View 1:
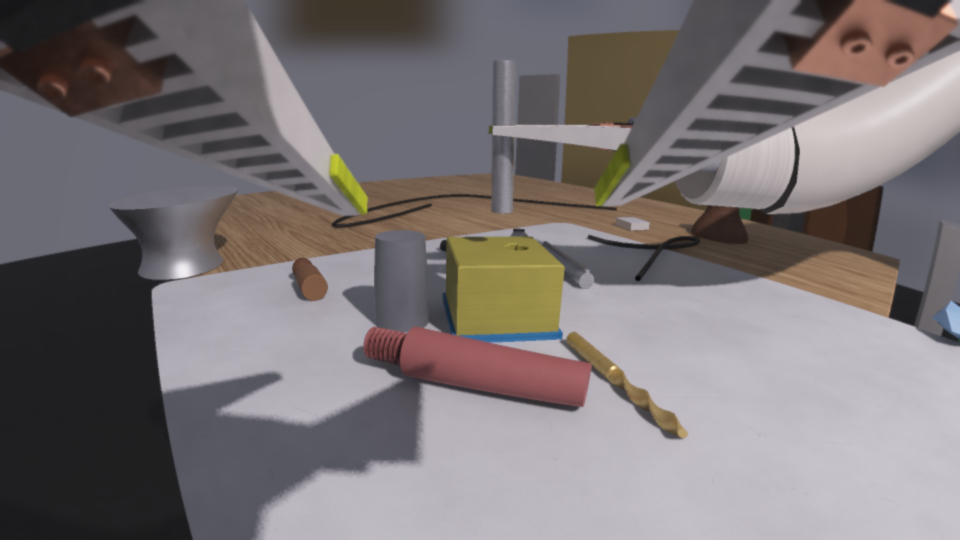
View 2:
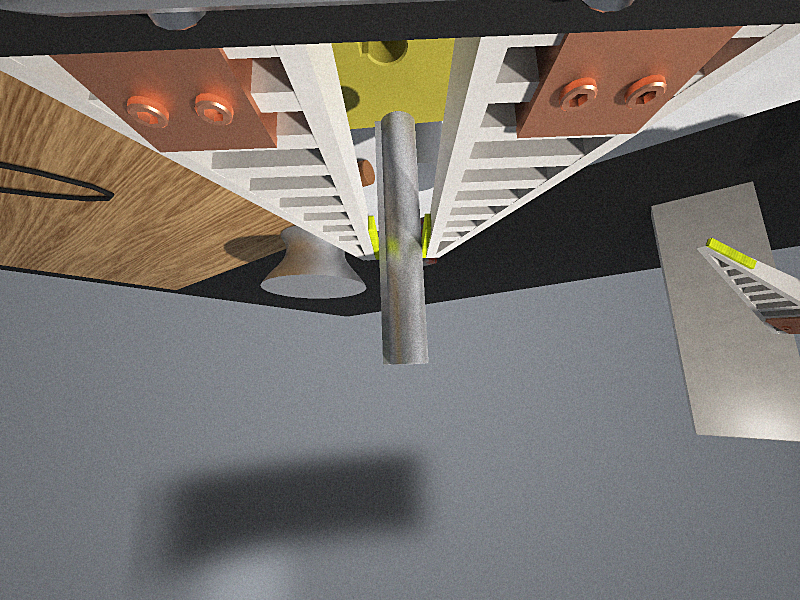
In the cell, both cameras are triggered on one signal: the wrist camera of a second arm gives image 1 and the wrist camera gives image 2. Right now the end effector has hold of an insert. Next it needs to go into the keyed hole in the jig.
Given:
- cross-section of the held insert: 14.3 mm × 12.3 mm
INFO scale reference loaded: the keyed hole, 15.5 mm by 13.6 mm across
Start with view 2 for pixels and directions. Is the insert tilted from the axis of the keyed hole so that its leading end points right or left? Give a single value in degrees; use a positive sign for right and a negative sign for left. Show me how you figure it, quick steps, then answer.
Leading end at (397, 123)
50 mm back along its center line: (404, 257)
If it were straight, that would be at (402, 256)
The difference has a component of 1.5 px right
At about 3.03 px/mm, that's 1.5 / 3.03 = 0.5 mm
Its rear end leans asin(0.5 / 50) = 1° that way, so its leading end points left
Final answer: -1
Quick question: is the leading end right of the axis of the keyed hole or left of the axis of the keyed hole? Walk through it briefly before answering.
Leading end at (397, 123), keyed hole at (386, 46)
Gap along the axis ≈ 21.6 mm
Pushed straight in, it lands at (395, 71)
Its miss has a component of 8.8 px right
Scale that way ≈ 2.81 px/mm
Offset = 8.8 / 2.81 = 3.1 mm
Final answer: right
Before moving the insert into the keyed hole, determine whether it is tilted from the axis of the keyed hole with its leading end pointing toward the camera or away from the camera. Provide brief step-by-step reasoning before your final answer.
If it were straight, the insert would be seen about 51° from end-on
It's seen about 52° from end-on
Its rear end leans 52 - 51 = 1° away from the camera, so its leading end points toward the camera
Final answer: toward
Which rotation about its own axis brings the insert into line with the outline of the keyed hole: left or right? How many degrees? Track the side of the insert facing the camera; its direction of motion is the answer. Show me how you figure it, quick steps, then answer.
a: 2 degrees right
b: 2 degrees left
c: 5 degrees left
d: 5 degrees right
Across its leading end, its midline runs from (377, 123) to (417, 122)
Matched to the keyed hole, that would run from (377, 125) to (417, 121)
So it's rolled about 5° right
Final answer: c
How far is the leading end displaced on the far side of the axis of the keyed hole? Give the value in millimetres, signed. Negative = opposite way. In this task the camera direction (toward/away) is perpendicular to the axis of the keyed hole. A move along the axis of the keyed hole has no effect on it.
10.0
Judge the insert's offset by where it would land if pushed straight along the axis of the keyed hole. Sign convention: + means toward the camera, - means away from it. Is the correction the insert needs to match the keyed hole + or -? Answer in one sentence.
The correction is +.
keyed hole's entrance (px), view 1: (516, 247)
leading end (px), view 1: (501, 211)
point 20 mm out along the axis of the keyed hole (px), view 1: (518, 213)
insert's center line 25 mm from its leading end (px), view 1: (502, 167)
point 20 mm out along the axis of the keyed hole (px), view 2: (387, 97)
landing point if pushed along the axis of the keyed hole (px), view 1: (500, 248)
